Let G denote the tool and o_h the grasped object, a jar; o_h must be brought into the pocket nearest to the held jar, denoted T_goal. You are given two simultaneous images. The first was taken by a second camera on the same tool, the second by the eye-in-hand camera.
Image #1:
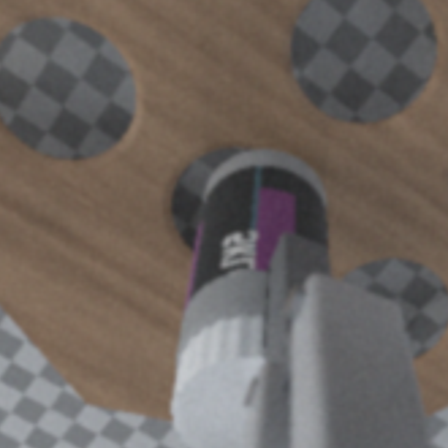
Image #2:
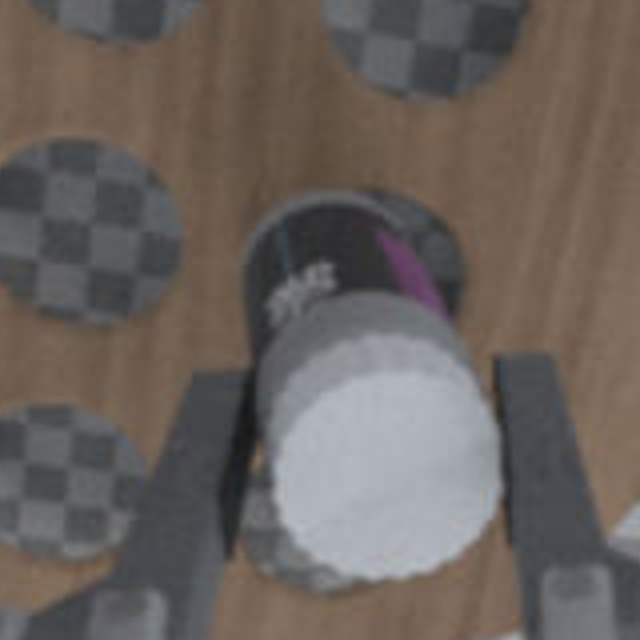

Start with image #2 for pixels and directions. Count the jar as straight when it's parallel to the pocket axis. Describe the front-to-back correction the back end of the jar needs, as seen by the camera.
Leaning away from the camera

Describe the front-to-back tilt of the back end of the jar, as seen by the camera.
Leaning toward the camera

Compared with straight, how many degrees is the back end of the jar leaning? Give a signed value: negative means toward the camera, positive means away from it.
-2.3°

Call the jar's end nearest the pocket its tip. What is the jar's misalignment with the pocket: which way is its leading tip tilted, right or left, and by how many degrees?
Left, 5.8 degrees

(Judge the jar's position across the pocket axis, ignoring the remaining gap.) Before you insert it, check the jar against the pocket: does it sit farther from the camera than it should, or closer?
Closer

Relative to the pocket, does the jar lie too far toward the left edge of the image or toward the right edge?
It lies too far toward the left edge.

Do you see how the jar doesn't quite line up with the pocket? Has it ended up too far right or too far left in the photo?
It's ended up too far left.
